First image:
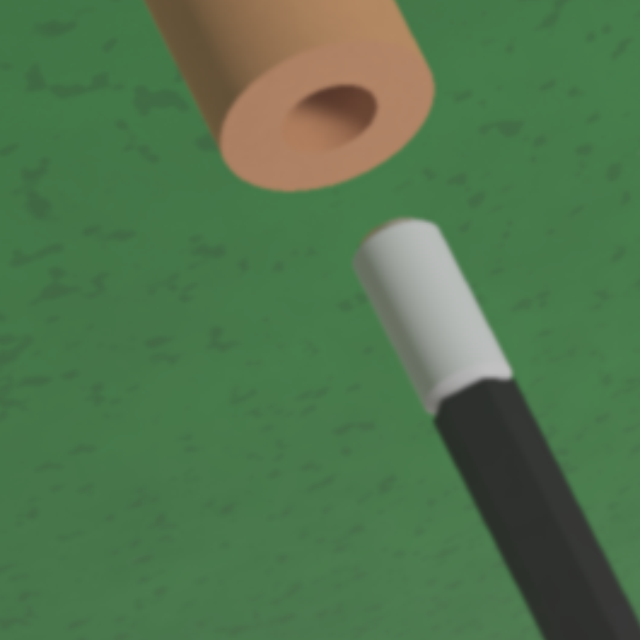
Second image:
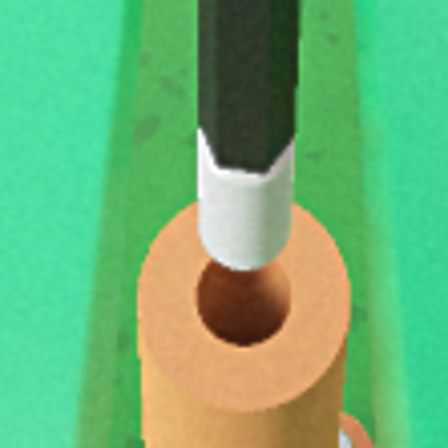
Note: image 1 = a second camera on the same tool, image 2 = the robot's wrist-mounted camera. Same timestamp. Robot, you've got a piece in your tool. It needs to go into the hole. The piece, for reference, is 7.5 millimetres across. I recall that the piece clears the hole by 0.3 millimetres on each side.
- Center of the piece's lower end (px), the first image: (391, 239)
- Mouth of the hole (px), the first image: (330, 119)
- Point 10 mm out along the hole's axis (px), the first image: (385, 226)
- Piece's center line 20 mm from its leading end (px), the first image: (502, 457)
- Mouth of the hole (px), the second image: (243, 296)
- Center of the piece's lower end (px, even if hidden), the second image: (245, 228)
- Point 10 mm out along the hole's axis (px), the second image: (244, 236)
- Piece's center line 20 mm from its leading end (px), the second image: (247, 93)
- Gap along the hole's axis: 11.1 mm
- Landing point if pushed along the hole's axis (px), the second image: (244, 295)
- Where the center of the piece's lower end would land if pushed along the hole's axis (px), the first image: (330, 119)
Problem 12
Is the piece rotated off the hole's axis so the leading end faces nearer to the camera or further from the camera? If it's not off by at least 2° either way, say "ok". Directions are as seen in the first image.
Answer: ok
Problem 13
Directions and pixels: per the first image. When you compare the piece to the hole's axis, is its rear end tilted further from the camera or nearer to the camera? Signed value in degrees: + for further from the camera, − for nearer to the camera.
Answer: 0
